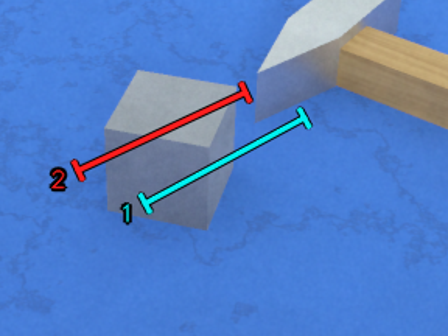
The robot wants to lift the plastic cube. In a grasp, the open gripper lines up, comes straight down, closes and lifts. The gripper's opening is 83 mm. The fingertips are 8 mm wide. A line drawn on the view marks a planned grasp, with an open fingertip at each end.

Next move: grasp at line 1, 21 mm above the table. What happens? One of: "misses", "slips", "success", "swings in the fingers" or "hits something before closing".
slips
